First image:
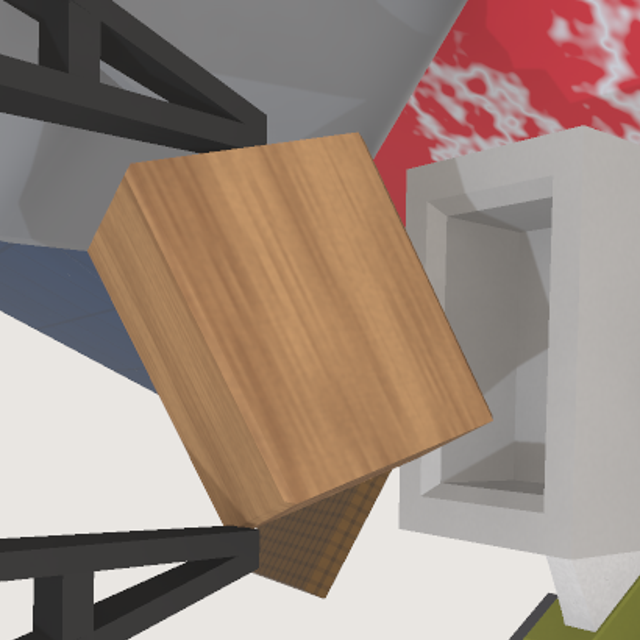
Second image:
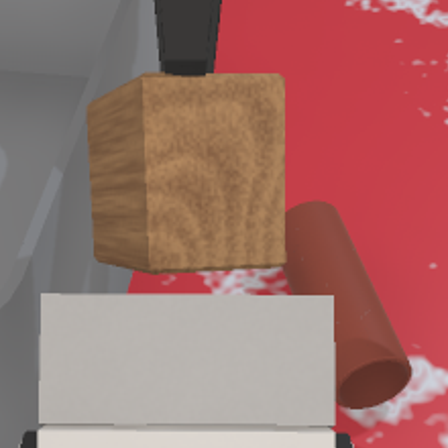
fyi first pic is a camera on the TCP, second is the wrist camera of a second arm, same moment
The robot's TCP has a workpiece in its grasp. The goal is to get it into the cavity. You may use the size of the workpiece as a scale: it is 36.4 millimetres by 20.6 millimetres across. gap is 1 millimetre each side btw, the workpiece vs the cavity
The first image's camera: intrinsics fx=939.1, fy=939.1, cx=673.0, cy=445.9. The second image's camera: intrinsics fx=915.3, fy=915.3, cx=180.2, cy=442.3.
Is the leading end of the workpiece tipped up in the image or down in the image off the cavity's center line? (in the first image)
Up

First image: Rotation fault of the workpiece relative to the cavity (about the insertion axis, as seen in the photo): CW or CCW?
CCW

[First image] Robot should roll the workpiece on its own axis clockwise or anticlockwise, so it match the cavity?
clockwise

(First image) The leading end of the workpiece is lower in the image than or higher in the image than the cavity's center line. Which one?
Higher

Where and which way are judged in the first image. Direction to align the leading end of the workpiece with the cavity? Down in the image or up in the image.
Down

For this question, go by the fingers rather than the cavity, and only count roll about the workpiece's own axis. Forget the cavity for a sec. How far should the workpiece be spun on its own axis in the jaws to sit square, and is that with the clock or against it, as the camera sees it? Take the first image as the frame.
17.1 degrees with the clock

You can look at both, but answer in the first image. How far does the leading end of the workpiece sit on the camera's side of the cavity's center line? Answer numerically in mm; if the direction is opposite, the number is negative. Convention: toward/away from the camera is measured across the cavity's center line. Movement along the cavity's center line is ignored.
-1

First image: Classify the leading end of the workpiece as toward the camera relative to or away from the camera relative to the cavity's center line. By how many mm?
Away, 1 mm
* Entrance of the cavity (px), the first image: (481, 347)
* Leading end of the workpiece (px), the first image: (393, 306)
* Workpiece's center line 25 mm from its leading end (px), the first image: (195, 364)
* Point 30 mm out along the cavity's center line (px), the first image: (263, 326)
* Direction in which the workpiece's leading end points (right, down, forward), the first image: [0.65, -0.35, 0.68]
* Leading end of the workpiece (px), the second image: (181, 264)
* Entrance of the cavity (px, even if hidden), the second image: (187, 338)
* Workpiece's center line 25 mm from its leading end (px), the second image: (176, 100)
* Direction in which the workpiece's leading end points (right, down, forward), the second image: [0.03, 0.97, 0.25]
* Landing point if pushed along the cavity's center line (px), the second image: (180, 343)
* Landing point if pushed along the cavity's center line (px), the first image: (477, 317)
